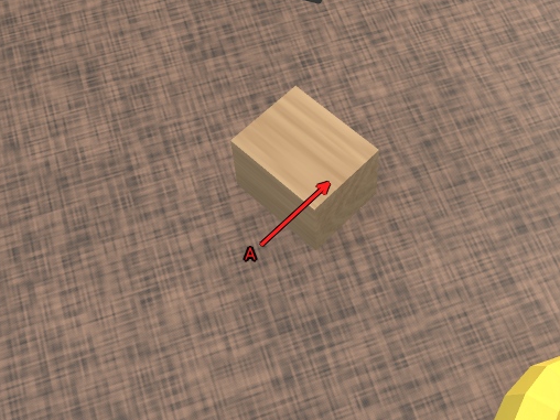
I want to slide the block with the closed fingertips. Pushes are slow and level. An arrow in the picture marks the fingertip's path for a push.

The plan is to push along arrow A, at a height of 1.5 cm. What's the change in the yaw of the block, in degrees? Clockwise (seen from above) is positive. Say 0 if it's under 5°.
-41
